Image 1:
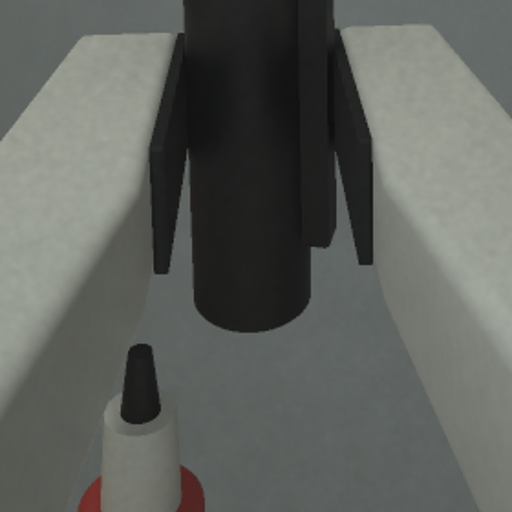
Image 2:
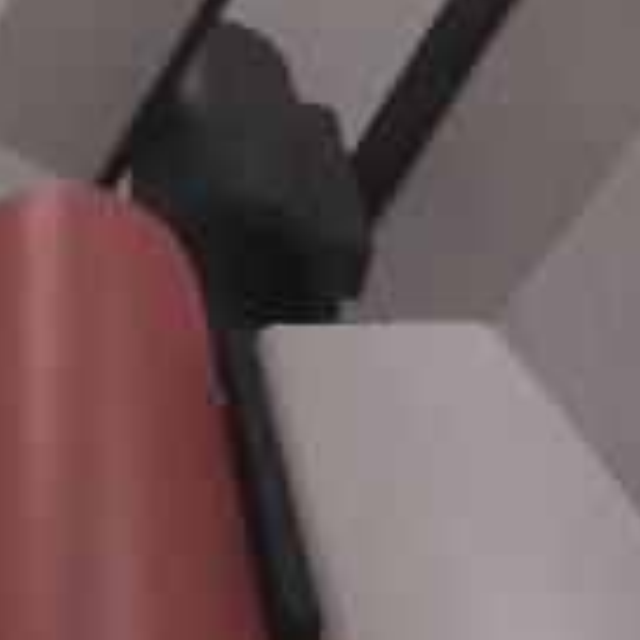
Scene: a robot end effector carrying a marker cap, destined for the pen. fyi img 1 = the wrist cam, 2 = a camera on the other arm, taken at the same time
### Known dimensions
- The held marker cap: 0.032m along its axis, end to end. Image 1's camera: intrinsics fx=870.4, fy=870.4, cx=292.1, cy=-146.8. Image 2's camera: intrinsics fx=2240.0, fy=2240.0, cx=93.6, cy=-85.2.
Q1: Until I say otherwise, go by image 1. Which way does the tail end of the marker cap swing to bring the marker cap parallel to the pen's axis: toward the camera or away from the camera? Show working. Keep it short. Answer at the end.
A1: If it were straight, the marker cap would be seen about 60° from end-on
It's seen about 55° from end-on
Its tail end leans 60 - 55 = 5° toward the camera, so its leading end points away from the camera
Final answer: Away
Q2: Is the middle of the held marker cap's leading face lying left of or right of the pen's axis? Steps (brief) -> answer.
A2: Leading end at (252, 295), pen at (140, 350)
Gap along the axis ≈ 4.7 mm
Pushed straight on, it lands at (252, 343)
Its miss has a component of 113.0 px right
Scale that way ≈ 10.8 px/mm
Offset = 113.0 / 10.8 = 10.5 mm
Final answer: Right
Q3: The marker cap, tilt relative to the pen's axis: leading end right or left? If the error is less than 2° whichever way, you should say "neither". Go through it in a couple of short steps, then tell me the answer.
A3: Leading end at (252, 295)
20 mm back along its center line: (247, 91)
If it were straight, that would be at (252, 84)
The difference has a component of 5.8 px left
At about 10.91 px/mm, that's 5.8 / 10.91 = 0.5 mm
Its tail end leans asin(0.5 / 20) = 1° that way, so its leading end points right
Final answer: neither
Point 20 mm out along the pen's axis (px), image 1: (138, 138)
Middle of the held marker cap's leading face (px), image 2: (236, 297)
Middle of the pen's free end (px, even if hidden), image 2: (64, 218)
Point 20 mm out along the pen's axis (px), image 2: (64, 119)
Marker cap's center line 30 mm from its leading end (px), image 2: (212, 109)
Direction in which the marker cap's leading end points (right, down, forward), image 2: [-0.01, 0.24, -0.97]
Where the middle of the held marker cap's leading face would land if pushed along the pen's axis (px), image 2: (243, 327)
